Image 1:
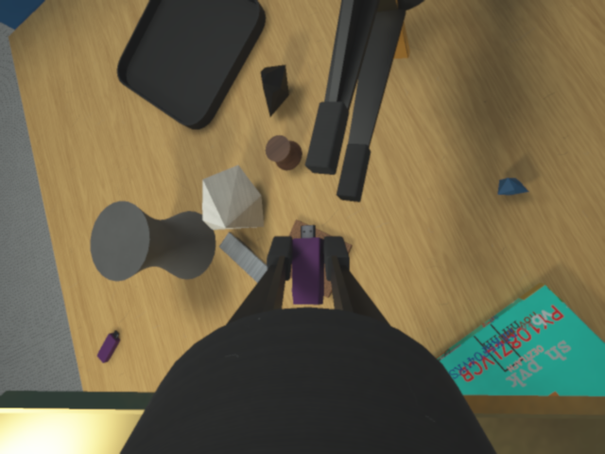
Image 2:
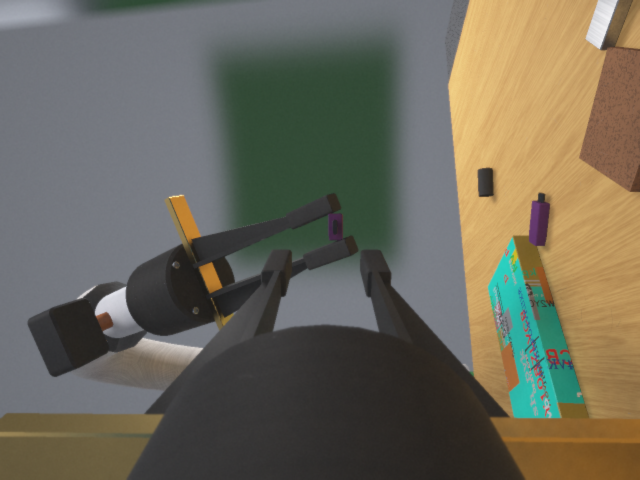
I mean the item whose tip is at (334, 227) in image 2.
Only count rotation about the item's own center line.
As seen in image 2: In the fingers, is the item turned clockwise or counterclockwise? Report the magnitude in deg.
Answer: clockwise, 21.1°

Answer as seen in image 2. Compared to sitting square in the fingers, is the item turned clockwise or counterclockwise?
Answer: clockwise
